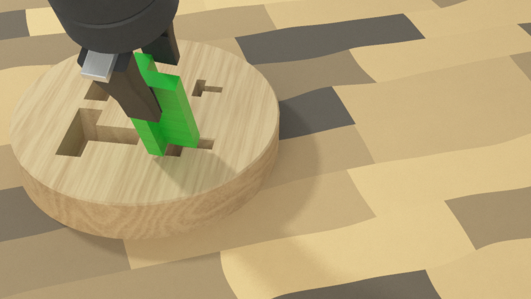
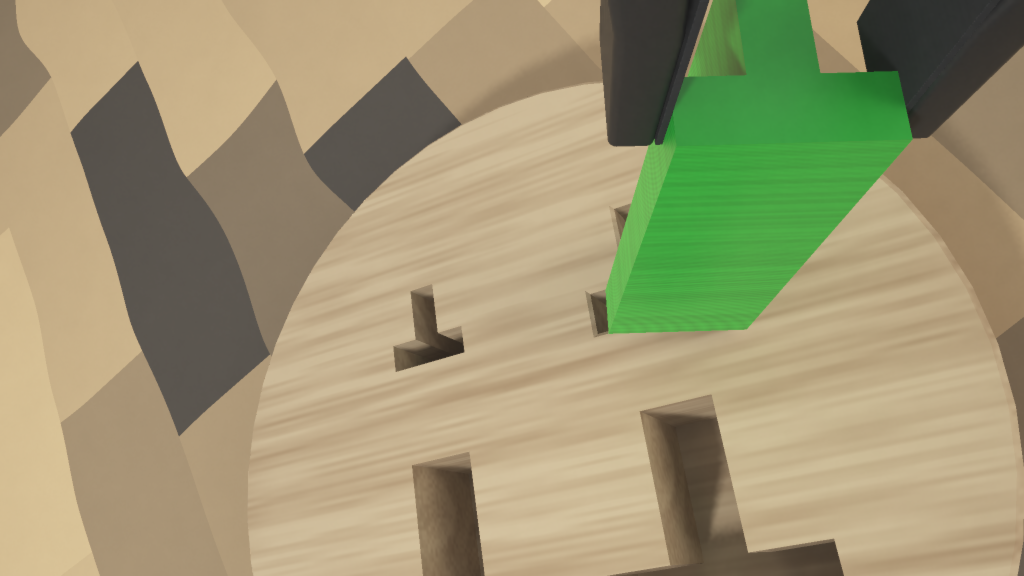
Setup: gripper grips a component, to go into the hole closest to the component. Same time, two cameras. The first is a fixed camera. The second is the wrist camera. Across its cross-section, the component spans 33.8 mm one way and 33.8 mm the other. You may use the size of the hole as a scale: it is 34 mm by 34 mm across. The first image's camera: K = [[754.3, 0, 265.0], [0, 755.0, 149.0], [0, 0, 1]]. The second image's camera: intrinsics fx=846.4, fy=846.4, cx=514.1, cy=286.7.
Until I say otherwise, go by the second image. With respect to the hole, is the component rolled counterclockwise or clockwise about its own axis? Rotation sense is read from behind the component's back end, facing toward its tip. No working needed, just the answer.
clockwise
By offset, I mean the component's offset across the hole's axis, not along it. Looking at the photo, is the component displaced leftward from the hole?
No
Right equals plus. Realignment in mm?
-10.1 mm
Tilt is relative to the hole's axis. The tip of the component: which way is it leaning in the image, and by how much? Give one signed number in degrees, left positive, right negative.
26°
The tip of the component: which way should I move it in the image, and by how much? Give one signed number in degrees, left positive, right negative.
-26°
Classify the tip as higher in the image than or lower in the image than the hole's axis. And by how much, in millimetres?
7.4 mm lower
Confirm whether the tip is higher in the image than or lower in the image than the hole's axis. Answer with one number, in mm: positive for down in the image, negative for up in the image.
7.4
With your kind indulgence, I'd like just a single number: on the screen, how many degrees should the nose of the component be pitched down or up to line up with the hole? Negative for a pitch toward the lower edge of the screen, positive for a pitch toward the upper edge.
+3°
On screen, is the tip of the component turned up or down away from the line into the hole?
down
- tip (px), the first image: (176,137)
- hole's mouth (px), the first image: (191,142)
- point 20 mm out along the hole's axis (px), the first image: (190,121)
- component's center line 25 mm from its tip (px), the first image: (170,123)
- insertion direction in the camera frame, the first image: [-0.01, 0.75, 0.66]
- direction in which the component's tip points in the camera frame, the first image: [0.06, 0.39, 0.92]
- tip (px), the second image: (671,267)
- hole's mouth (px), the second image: (643,257)
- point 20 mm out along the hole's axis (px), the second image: (619,233)
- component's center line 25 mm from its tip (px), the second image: (690,226)
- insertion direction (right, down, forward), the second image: [0.44, 0.26, 0.86]
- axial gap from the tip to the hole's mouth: 10.5 mm
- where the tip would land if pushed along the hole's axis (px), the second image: (682,278)
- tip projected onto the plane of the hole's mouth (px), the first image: (177,148)
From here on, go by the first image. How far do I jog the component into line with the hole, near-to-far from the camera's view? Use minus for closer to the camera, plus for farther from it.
+6.3 mm
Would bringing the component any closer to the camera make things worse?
Yes
